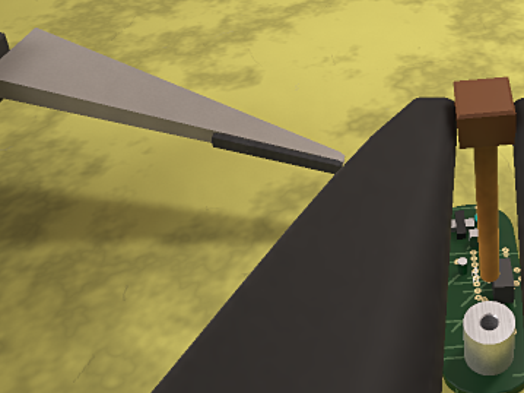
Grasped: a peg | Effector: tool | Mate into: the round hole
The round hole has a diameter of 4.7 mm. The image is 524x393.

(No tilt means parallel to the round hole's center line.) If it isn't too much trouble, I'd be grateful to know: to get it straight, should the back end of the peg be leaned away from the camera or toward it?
Away
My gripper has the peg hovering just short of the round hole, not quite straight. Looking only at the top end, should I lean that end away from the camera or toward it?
Away from the camera.
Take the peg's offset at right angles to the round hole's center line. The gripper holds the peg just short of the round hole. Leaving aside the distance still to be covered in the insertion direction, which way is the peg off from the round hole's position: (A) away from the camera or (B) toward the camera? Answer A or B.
B
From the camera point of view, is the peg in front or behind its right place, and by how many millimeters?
In front, 4.7 mm
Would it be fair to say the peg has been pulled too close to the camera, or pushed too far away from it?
pulled
